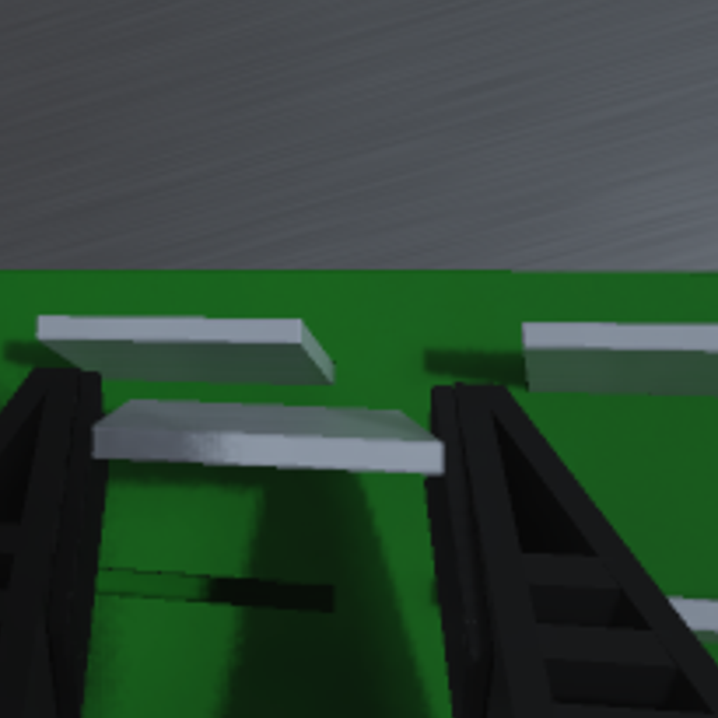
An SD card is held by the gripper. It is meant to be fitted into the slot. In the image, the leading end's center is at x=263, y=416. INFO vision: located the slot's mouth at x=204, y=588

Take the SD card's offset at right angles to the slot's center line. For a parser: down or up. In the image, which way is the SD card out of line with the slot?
up

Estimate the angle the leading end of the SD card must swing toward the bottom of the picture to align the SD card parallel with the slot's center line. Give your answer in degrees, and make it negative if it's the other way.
13

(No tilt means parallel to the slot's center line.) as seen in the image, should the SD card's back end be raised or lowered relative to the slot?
it should be raised.

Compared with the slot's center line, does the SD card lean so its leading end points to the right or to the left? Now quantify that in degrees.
left, 9°

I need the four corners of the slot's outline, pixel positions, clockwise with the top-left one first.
x=81, y=566, x=335, y=584, x=335, y=613, x=79, y=593

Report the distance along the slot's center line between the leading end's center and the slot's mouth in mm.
Hard to tell from nearly end-on: about 0 to 16 mm. A look from the side would help.

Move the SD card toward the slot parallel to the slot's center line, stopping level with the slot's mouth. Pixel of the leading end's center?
x=282, y=433
